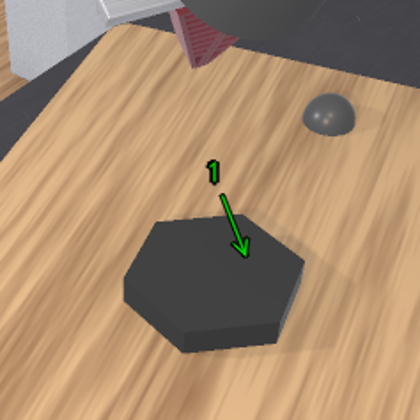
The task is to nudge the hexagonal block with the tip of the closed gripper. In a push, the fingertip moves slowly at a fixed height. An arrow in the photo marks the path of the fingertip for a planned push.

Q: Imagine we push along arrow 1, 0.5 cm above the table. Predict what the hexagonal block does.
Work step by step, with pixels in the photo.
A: The push goes from (222, 195) to (245, 254).
In the photo, it goes mostly down.
The center of mass is at (214, 280).
The push's line passes right of the center of mass.
Pushing down, right of the center of mass, turns it clockwise.
Answer: It slides, and turns clockwise by about 20° (seen from above).
